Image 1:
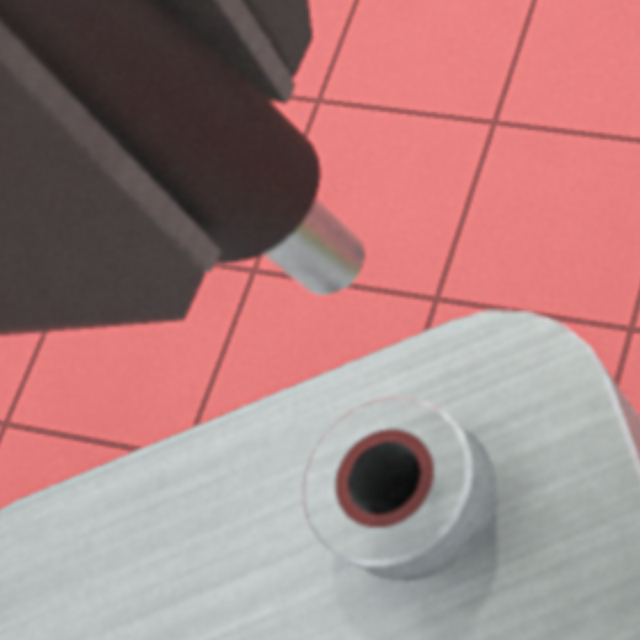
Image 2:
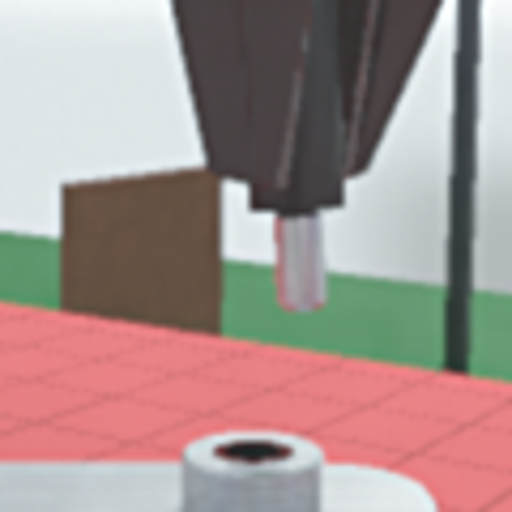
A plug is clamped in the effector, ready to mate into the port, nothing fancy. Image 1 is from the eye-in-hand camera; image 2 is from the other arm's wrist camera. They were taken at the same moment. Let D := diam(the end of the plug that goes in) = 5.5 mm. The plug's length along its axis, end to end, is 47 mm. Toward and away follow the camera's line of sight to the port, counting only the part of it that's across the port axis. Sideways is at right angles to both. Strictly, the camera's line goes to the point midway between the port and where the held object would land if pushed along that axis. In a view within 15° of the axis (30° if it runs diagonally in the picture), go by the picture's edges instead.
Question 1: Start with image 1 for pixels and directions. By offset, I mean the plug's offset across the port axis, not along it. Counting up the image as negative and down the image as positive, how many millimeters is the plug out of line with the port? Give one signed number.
-10.3 mm

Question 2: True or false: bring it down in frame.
True

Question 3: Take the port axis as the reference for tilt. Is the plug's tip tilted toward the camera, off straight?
Yes.

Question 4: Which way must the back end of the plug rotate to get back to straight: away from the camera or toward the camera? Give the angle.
Toward the camera, 4°

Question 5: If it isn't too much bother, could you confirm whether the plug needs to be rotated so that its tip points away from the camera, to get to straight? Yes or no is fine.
Yes
